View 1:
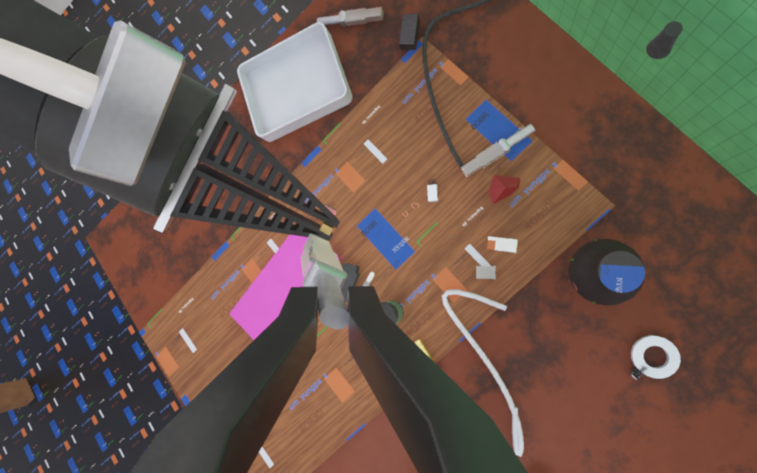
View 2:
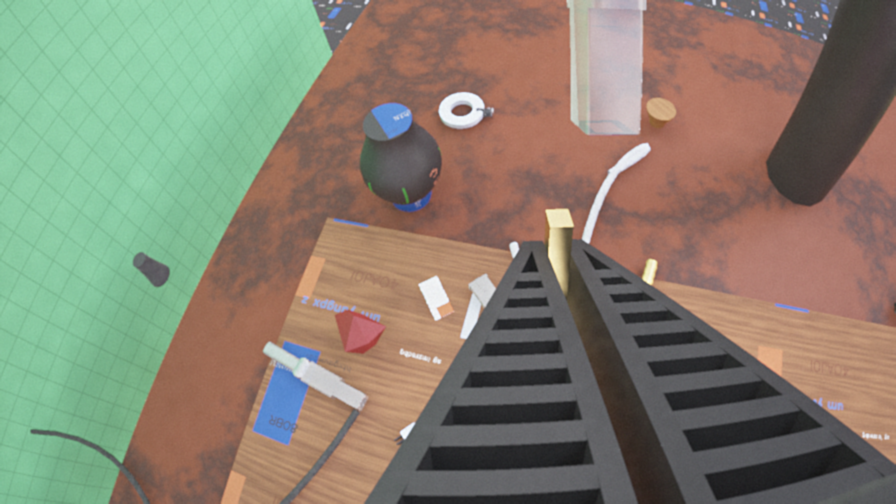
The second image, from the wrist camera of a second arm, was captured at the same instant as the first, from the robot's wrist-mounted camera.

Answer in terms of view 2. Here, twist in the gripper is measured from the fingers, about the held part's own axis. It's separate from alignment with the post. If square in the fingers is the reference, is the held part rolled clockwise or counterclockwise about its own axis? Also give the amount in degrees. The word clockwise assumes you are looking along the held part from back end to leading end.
26° clockwise
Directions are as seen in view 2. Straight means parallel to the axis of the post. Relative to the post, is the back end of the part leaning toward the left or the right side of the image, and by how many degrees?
Toward the left side, 2 degrees
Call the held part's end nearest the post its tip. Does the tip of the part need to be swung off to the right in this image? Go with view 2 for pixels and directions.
No.
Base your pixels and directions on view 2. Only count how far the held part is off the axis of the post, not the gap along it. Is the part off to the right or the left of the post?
It's off to the right.
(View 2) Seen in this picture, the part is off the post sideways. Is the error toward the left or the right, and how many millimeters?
Toward the right, 7.9 mm
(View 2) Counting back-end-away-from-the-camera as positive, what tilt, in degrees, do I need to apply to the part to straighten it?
-7 degrees
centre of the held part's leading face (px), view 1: (316, 245)
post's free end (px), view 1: (326, 229)
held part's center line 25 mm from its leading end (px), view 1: (319, 258)
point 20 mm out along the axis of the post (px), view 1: (325, 235)
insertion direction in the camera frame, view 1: [-0.11, -0.19, 0.97]
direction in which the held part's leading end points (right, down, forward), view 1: [-0.22, -0.24, 0.94]
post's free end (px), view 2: (559, 218)
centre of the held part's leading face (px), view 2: (604, 127)
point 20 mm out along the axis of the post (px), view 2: (563, 132)
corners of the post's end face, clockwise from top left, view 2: (545, 210), (567, 209), (573, 226), (550, 227)
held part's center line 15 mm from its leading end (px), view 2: (605, 51)
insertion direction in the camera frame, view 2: [0.07, 0.82, 0.57]
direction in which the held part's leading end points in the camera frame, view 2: [0.07, 0.88, 0.47]
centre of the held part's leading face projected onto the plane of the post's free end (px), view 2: (595, 222)
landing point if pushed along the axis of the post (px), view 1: (317, 238)
